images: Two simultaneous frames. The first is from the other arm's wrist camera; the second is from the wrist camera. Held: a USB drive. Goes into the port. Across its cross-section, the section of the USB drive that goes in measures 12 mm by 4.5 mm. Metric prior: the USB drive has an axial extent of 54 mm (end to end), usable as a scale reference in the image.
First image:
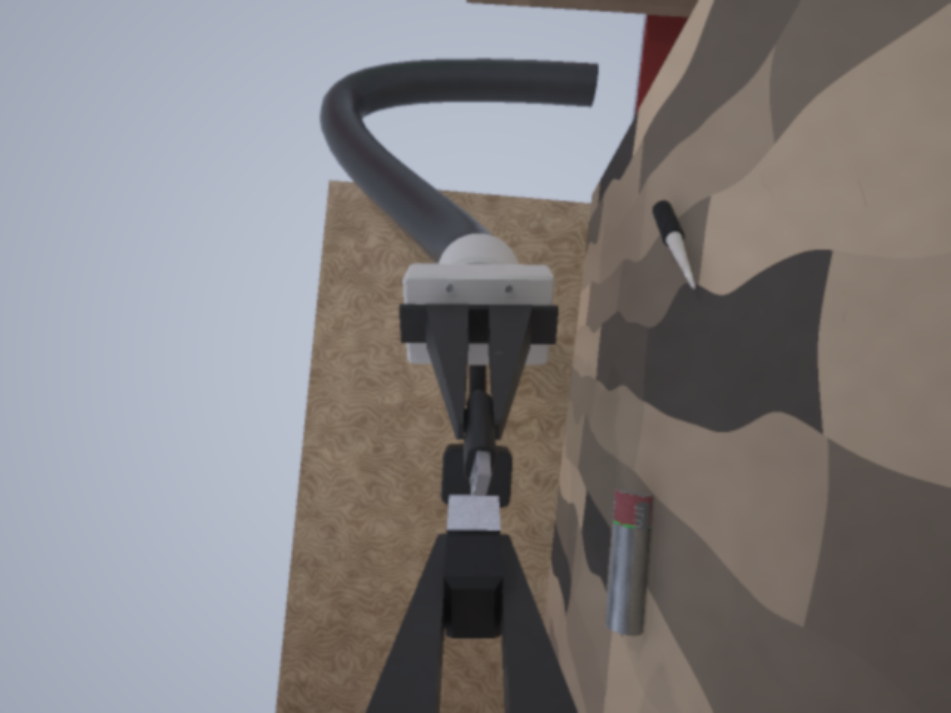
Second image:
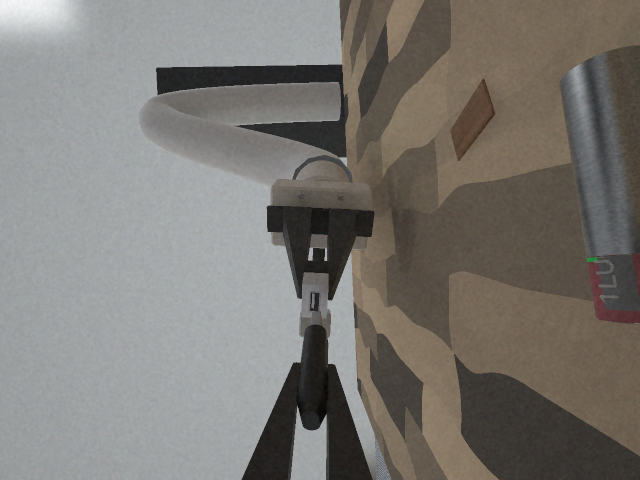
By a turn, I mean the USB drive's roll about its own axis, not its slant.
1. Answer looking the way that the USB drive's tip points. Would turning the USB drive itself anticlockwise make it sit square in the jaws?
no
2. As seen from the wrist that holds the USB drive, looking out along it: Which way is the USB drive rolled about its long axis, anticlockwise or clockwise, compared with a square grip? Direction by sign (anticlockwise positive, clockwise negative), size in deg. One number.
11
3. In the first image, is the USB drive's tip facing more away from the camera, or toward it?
toward
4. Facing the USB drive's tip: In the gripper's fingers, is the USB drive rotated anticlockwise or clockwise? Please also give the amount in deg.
11° clockwise
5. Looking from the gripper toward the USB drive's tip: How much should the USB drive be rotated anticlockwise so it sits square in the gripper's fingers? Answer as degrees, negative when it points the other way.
-11
